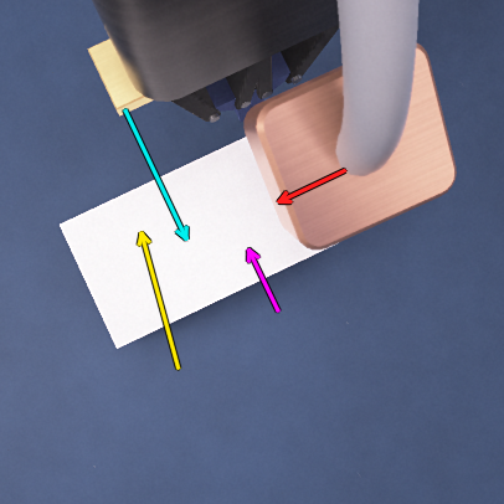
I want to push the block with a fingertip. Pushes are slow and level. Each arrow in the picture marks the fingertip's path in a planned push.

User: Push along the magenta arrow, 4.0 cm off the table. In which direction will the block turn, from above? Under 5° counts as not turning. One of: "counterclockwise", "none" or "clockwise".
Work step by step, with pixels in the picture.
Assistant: The push goes from (277, 310) to (248, 250).
In the picture, it goes mostly up.
The center of mass is at (203, 238). Projected to the push's height, it's at (201, 234).
The push's line passes right of the center of mass.
Pushing up, right of the center of mass, turns it counterclockwise.
Answer: counterclockwise
